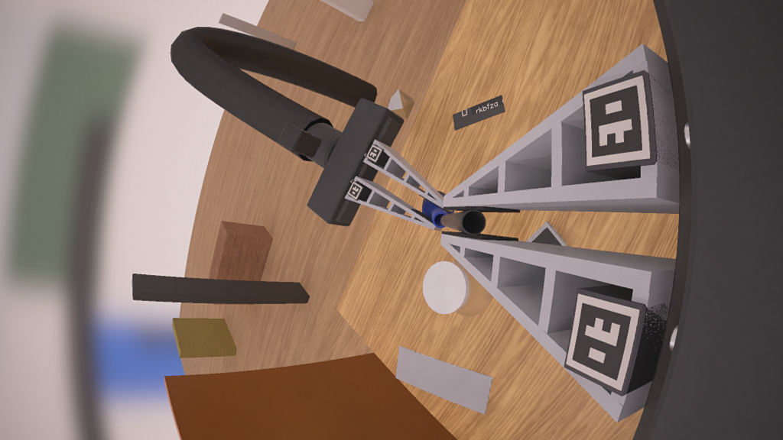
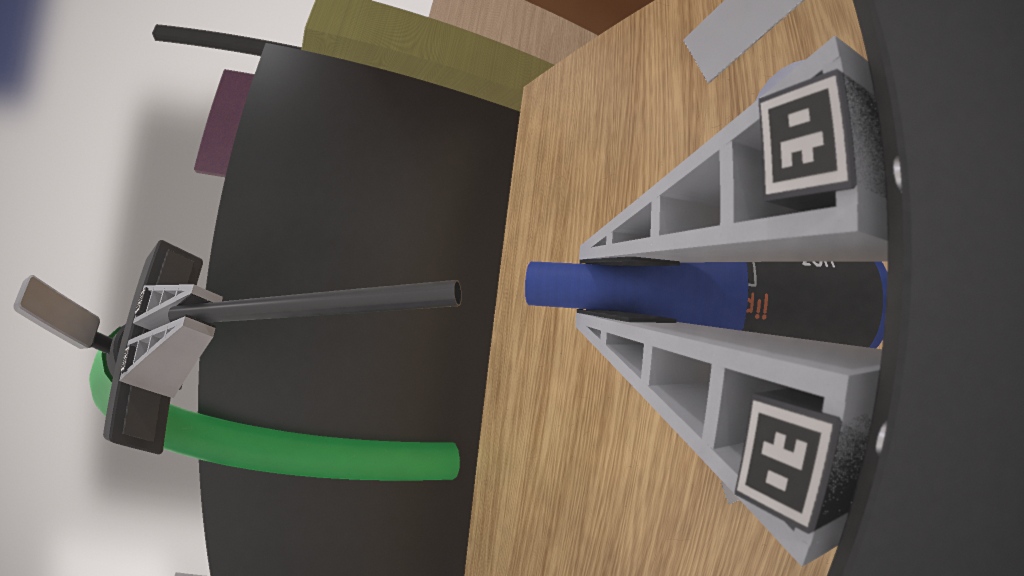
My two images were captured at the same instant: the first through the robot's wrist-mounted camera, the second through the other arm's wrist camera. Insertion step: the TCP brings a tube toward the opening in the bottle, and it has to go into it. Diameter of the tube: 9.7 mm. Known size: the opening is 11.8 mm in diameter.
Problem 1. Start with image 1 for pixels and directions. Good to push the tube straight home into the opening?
Not yet. Tilt the tube's tail end 9.0° toward the bottom of the picture, pivoting on its tip. Move the tube 3.4 mm to the left and 3.9 mm toward the bottom of the picture. Then slide it straight in.
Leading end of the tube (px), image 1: (446, 220)
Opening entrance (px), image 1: (440, 220)
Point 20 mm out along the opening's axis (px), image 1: (441, 223)
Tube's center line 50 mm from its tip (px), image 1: (450, 220)
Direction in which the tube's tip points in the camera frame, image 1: [0.10, 0.00, 1.00]
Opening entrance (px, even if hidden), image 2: (529, 283)
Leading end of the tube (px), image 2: (457, 292)
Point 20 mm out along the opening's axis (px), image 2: (474, 280)
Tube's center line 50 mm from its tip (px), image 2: (340, 302)
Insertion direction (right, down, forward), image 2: [0.97, 0.06, -0.23]
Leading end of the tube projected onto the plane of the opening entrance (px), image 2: (529, 297)
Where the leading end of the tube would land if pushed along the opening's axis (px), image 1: (444, 216)
